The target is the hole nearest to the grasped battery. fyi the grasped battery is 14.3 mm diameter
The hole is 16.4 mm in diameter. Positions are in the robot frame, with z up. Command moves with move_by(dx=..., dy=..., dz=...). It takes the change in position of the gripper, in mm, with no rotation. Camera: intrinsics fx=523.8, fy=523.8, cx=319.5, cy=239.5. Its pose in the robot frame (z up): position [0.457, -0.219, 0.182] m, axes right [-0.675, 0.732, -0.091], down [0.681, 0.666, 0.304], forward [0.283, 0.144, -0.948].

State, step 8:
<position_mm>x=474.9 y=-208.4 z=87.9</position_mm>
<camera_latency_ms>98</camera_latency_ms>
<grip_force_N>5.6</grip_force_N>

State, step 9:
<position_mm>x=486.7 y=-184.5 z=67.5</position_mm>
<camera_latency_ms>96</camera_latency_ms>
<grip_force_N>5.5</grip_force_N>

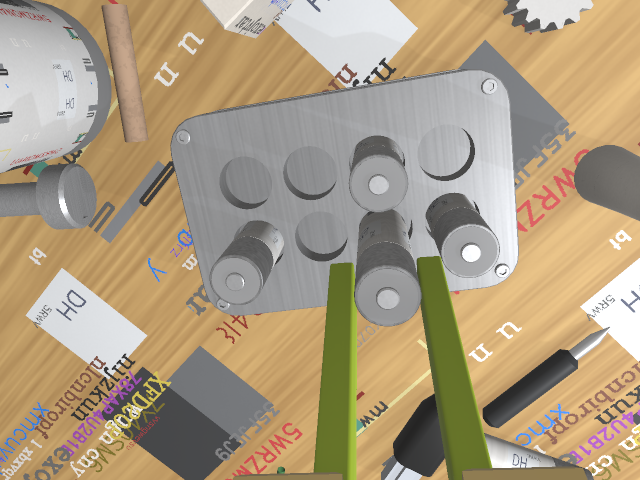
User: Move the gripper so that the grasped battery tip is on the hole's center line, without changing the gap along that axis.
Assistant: move_by(dx=-0.7, dy=0.6, dz=0.0)

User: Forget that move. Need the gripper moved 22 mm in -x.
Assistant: move_by(dx=-22.0, dy=0.0, dz=0.0)

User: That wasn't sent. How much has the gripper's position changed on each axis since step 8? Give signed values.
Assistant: x=11.8 y=23.9 z=-20.4
